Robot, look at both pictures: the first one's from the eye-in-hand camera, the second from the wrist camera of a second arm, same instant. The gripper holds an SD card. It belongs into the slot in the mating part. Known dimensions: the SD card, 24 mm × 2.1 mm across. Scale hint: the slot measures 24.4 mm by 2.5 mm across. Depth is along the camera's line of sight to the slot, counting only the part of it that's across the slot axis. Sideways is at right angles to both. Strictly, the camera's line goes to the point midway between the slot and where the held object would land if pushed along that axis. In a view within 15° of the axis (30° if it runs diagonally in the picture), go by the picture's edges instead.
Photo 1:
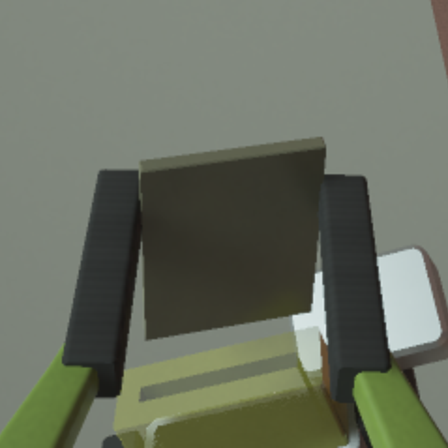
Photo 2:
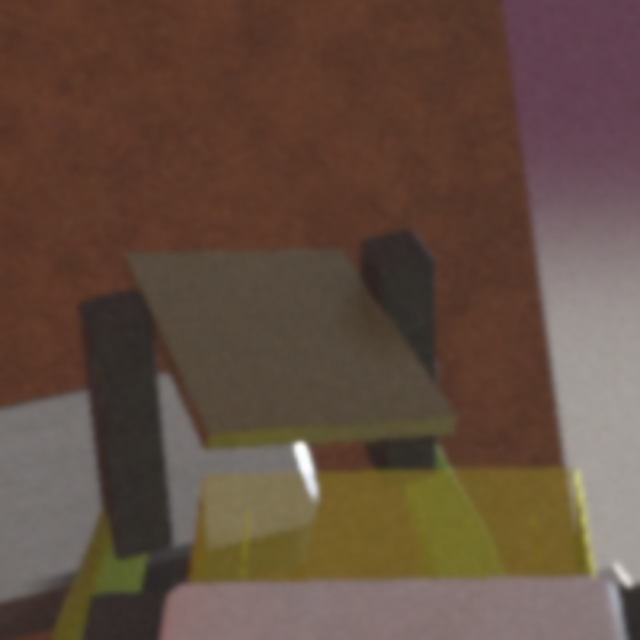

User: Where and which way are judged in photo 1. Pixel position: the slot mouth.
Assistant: (217, 377)

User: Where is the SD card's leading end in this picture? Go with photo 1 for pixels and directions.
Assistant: (228, 320)

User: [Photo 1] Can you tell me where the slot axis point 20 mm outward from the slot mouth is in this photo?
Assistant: (168, 284)

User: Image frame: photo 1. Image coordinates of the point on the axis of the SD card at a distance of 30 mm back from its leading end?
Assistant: (233, 164)

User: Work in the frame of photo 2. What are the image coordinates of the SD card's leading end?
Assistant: (334, 433)

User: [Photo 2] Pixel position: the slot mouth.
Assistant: (390, 514)

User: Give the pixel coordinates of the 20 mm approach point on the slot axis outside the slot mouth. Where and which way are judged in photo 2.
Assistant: (388, 368)

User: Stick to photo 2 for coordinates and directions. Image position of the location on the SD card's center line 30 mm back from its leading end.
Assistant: (239, 268)

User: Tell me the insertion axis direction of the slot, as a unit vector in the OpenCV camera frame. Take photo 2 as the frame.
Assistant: [0.02, 0.47, -0.88]

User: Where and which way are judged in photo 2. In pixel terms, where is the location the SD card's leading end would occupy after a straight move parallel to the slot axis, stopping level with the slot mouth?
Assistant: (332, 505)

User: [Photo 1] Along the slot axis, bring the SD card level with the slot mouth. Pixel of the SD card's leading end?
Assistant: (249, 362)

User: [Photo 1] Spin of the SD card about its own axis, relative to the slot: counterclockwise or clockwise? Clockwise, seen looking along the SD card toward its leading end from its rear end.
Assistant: counterclockwise

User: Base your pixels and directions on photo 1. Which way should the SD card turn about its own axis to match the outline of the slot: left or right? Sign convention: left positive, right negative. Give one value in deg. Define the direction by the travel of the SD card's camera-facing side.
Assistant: 12

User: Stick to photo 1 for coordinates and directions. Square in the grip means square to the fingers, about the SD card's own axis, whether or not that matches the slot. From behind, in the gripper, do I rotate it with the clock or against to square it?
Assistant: with

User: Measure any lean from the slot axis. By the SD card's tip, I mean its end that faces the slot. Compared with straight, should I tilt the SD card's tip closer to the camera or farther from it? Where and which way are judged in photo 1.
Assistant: Closer to the camera.

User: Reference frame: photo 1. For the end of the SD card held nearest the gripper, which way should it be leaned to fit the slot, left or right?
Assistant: left

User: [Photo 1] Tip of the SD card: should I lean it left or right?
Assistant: Right.

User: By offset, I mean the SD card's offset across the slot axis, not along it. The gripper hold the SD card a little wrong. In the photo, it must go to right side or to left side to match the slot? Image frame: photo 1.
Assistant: Left side

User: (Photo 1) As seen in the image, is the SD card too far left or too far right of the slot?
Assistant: Too far right

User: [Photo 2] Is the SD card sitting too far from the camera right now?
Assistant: No

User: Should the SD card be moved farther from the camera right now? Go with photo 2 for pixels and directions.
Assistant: Yes
